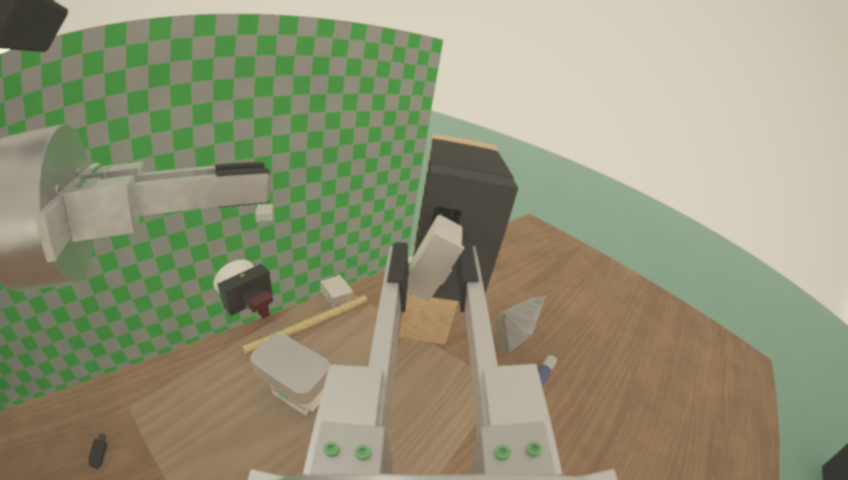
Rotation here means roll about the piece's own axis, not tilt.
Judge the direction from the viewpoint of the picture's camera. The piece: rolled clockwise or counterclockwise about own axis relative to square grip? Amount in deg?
28° clockwise

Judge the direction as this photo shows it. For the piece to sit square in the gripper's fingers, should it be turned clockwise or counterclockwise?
Counterclockwise
